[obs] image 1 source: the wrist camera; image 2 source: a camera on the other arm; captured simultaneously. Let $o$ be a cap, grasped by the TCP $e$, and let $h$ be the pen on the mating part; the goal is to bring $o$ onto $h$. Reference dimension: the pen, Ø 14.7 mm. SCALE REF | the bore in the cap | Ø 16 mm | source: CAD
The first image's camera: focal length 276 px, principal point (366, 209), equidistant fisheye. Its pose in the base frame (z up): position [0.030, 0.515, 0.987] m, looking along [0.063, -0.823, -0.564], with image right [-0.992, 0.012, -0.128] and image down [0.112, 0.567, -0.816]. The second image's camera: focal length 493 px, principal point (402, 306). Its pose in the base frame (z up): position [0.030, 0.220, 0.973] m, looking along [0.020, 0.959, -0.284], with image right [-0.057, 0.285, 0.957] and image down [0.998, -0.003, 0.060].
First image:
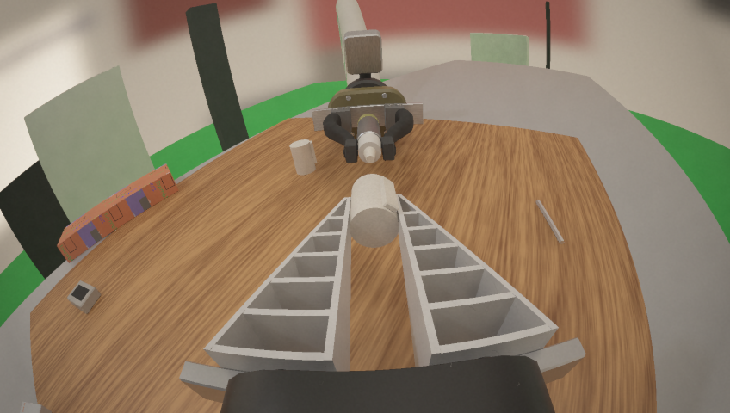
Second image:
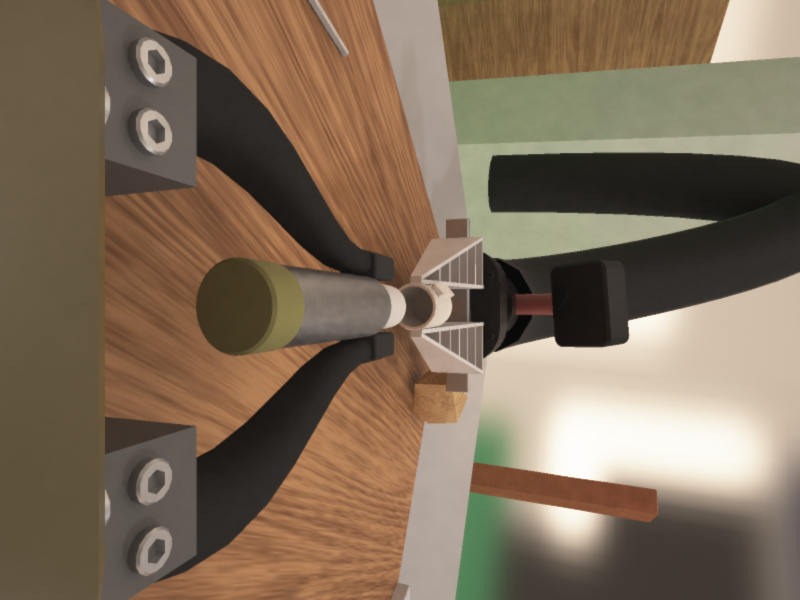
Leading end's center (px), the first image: (372, 191)
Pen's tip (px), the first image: (370, 159)
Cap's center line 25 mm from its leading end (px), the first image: (374, 224)
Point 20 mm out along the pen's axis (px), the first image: (371, 174)
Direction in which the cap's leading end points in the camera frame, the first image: [-0.01, -0.54, 0.84]
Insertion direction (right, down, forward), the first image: [-0.01, -0.52, 0.85]
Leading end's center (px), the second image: (413, 306)
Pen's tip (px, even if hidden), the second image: (397, 306)
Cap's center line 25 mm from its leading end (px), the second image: (429, 306)
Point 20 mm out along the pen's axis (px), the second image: (416, 306)
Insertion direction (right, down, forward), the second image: [-0.34, 0.00, -0.94]
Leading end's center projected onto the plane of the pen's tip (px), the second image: (385, 306)
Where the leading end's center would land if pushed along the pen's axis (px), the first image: (370, 166)
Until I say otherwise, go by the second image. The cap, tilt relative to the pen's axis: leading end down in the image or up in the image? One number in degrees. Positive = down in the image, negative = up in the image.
0
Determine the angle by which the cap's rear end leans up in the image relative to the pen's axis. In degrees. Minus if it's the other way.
0
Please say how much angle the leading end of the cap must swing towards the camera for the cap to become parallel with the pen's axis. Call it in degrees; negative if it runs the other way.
-1
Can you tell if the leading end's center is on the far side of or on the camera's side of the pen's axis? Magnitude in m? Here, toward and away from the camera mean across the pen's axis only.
Far side, 0.0045 m
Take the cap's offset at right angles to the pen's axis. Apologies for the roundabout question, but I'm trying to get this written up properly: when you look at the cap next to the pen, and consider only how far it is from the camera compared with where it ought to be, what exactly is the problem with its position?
It's too far from the camera
